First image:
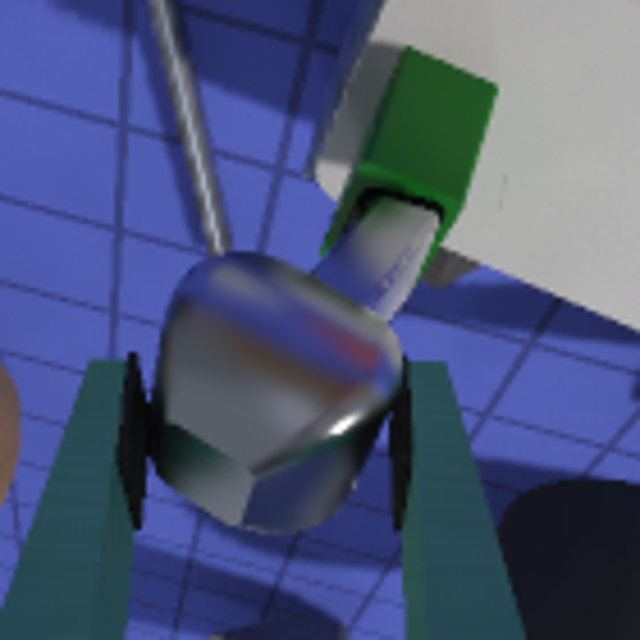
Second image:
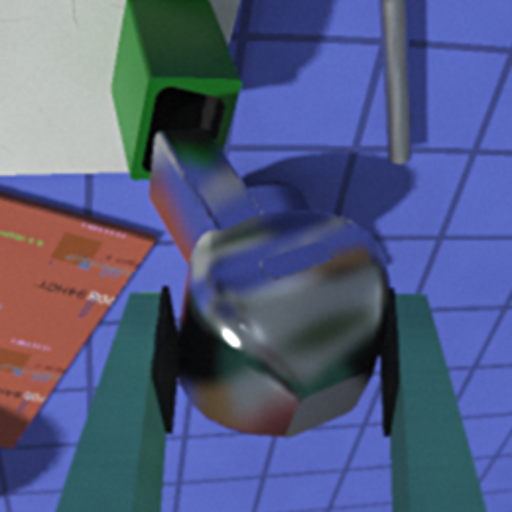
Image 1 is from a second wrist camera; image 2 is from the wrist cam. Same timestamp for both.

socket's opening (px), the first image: [387, 231]
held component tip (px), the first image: [396, 240]
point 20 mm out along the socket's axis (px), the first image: [354, 328]
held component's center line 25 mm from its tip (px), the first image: [315, 338]
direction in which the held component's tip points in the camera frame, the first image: [0.51, -0.66, 0.56]
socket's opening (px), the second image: [184, 131]
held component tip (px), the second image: [177, 158]
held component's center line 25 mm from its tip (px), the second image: [242, 263]
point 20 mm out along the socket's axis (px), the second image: [207, 209]
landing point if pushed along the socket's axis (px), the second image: [174, 144]
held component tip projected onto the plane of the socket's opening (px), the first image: [402, 222]
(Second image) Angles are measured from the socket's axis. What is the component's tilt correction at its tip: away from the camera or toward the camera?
The tip needs 10° away from the camera.
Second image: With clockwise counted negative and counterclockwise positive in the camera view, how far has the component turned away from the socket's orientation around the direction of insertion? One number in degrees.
+6°
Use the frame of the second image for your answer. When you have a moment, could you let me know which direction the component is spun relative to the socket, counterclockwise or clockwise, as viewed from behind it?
Counterclockwise
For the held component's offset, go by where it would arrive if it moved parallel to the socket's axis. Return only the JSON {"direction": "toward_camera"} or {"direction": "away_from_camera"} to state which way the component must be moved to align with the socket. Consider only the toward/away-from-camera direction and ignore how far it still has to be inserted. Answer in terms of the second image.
{"direction": "toward_camera"}
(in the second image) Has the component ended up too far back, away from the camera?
Yes
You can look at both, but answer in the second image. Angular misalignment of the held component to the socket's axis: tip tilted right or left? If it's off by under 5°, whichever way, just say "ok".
left
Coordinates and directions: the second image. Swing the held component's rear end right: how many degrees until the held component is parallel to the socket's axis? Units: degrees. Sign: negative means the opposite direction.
-13
